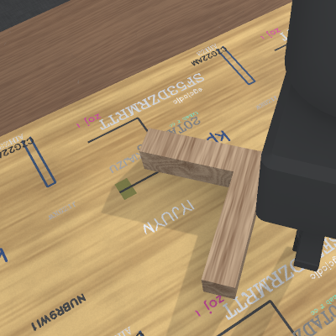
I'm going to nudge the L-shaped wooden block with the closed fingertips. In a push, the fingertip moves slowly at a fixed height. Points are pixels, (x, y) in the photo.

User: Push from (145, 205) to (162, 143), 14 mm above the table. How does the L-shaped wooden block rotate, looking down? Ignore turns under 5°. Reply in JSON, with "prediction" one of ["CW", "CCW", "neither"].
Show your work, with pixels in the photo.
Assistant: In the photo, it goes mostly up.
The center of mass is at (218, 193).
The push's line passes left of the center of mass.
Pushing up, left of the center of mass, turns it clockwise.
Answer: {"prediction": "CW"}
